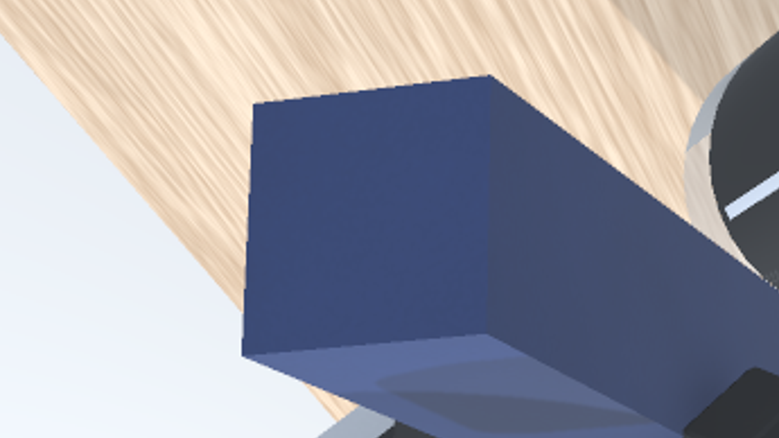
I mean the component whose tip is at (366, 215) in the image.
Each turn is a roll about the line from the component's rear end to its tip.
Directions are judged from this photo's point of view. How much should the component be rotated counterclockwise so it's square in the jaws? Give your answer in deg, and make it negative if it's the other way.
-26

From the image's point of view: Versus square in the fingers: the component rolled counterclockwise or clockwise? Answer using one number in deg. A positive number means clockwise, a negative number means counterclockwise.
-26

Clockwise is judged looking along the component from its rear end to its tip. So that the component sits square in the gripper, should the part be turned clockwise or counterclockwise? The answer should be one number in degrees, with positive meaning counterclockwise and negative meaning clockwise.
+26

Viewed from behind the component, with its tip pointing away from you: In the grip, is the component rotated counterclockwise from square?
no
